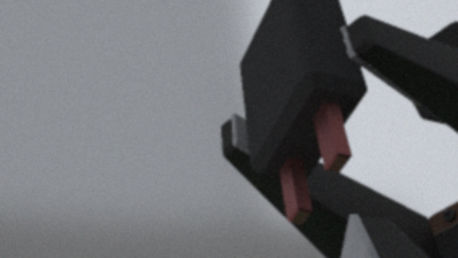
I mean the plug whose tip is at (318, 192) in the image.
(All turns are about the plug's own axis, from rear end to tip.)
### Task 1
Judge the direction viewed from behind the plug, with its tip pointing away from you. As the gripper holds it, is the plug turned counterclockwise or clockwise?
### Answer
Clockwise

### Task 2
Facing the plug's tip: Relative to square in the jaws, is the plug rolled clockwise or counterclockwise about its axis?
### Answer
Counterclockwise

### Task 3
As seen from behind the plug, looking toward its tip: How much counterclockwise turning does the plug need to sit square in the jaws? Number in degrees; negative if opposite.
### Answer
22

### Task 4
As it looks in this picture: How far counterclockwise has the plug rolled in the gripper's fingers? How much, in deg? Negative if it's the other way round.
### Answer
22
